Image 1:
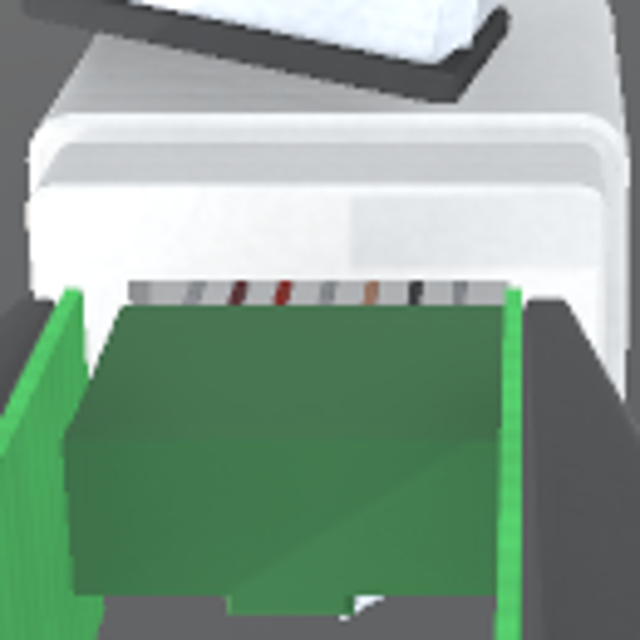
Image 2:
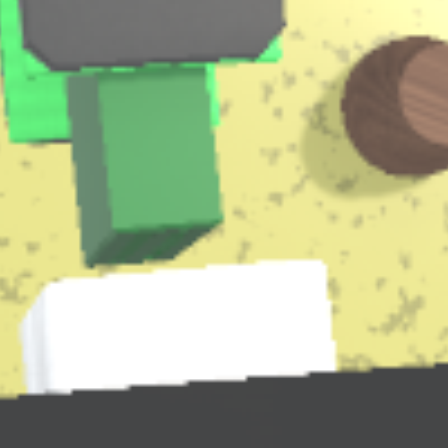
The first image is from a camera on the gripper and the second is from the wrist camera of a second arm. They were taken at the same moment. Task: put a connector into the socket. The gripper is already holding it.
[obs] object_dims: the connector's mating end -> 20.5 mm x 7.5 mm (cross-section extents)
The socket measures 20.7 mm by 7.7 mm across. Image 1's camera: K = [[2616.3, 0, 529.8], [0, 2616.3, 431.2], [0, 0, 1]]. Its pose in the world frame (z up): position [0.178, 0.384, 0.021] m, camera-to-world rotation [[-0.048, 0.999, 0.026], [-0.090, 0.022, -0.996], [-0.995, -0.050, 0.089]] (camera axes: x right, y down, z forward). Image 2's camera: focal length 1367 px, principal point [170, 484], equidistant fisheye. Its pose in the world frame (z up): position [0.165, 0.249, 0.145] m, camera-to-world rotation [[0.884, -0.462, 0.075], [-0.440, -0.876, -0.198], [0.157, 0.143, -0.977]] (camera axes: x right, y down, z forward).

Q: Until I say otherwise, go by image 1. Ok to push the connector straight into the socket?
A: Yes. It's lined up and straight, so slide it straight in.
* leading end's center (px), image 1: [316, 369]
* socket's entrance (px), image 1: [320, 347]
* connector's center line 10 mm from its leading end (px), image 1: [301, 442]
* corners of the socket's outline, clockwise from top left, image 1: [127, 281], [509, 281], [510, 412], [136, 412]
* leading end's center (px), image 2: [147, 248]
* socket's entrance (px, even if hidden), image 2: [151, 292]
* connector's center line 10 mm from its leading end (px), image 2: [133, 117]
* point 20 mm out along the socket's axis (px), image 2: [124, 32]
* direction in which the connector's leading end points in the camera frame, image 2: [0.10, 0.99, 0.06]
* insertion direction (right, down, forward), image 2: [0.10, 0.99, 0.06]
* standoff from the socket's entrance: 3.3 mm
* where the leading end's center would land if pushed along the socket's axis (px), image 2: [151, 292]
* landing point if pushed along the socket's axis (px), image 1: [320, 347]
